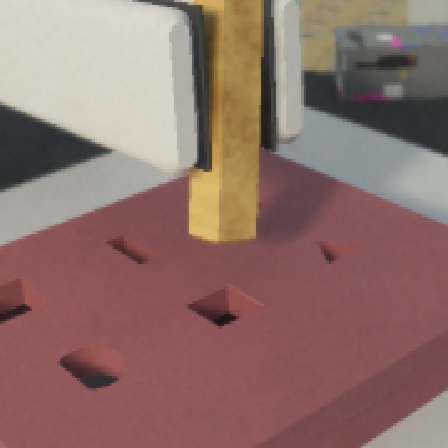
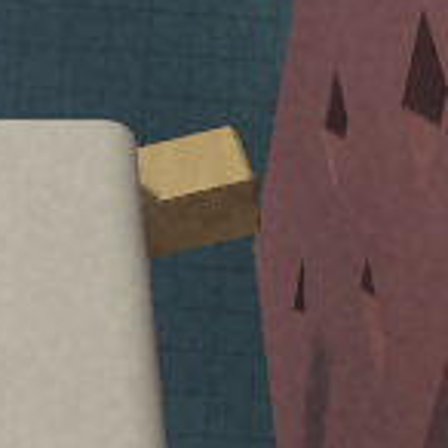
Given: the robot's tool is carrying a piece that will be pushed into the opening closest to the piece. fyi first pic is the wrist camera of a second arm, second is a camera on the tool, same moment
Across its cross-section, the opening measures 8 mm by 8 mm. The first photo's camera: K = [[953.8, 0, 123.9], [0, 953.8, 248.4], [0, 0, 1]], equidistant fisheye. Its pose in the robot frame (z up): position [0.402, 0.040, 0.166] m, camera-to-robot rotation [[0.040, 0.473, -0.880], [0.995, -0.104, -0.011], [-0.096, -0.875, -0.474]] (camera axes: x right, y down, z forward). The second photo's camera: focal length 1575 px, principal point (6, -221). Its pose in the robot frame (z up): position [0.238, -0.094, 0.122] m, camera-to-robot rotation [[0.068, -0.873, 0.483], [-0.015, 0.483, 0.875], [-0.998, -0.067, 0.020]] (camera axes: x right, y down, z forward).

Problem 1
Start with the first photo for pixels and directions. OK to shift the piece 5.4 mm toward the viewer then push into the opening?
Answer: Not yet. Tilt the piece's back end 5 deg to the left and 17 deg toward the viewer, pivoting on its tip. Then make that move, and push it straight in.
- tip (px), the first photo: (222, 238)
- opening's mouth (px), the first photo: (224, 304)
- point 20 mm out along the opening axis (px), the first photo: (217, 180)
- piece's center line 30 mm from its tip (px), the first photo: (227, 32)
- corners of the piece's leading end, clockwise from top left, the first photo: (193, 237), (225, 233), (251, 240), (218, 244)
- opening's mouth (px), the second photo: (334, 125)
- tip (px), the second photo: (248, 177)
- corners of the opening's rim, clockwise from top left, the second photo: (335, 64), (347, 120), (333, 186), (323, 129)
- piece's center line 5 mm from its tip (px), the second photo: (197, 190)
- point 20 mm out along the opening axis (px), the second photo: (123, 110)
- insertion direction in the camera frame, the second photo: [1.00, 0.07, -0.02]
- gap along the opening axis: 8.0 mm
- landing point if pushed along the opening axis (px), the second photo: (334, 183)
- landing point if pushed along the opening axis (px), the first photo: (224, 285)
